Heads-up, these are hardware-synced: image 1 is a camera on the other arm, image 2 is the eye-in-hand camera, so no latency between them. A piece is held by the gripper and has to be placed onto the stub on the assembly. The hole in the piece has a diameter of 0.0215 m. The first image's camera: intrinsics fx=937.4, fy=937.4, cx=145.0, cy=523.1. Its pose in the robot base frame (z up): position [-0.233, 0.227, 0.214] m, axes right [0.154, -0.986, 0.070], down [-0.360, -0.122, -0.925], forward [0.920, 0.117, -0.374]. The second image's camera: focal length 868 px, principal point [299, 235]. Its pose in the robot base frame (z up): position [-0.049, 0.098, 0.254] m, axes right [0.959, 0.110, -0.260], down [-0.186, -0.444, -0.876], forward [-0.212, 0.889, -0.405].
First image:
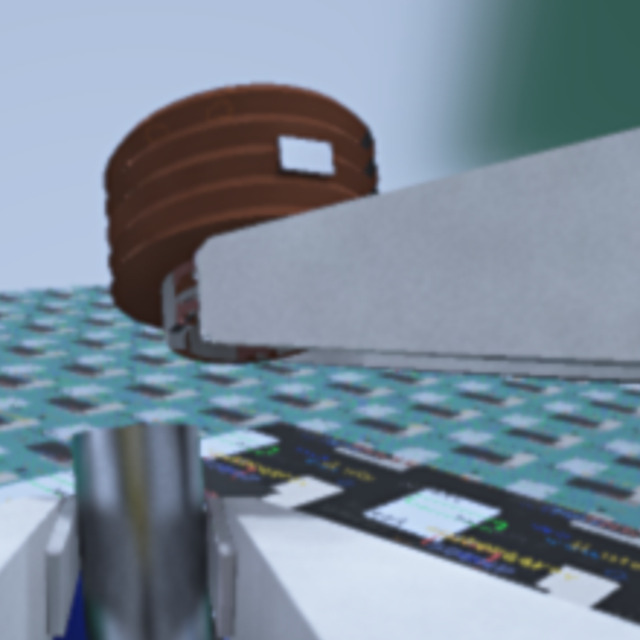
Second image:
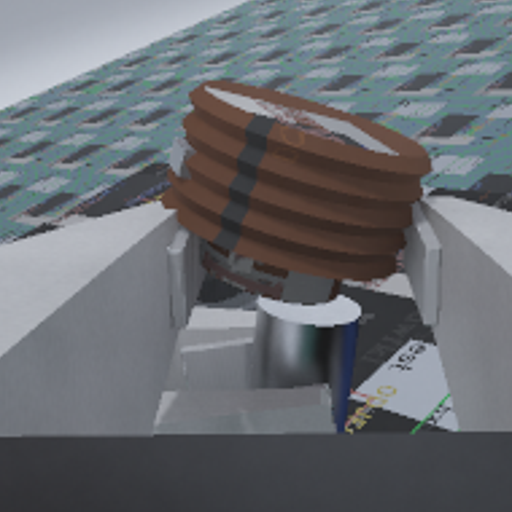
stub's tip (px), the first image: [135, 431]
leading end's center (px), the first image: [251, 335]
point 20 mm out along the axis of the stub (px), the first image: [126, 309]
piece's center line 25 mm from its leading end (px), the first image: [238, 185]
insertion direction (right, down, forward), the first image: [0.07, 1.00, 0.01]
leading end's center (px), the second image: [267, 272]
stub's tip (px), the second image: [309, 305]
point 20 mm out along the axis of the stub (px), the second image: [321, 210]
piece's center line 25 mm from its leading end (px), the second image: [309, 139]
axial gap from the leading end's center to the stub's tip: 12.5 mm
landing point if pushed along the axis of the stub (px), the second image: [260, 337]
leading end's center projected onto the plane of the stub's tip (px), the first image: [257, 417]

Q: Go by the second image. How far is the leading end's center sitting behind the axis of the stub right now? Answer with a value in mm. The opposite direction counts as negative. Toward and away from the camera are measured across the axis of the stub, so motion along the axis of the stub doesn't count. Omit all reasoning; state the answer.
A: -19.4

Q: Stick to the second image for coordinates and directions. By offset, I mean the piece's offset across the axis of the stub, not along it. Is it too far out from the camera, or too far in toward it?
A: Too far in toward the camera, 19.4 mm.

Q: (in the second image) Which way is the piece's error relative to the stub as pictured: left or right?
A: Left

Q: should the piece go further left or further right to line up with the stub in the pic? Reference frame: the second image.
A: further right

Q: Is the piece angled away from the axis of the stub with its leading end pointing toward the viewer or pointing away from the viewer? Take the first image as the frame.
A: toward

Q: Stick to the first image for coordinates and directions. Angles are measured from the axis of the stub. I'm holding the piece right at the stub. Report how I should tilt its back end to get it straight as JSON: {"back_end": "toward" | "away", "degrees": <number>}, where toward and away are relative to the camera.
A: {"back_end": "toward", "degrees": 11}
